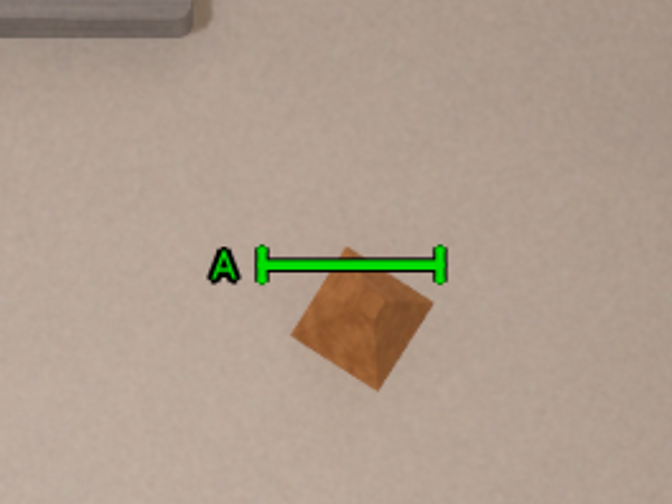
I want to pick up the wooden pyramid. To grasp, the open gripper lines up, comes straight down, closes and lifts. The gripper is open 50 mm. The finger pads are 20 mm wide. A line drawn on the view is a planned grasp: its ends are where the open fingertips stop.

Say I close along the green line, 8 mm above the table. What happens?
It slips out of the fingers as they lift.
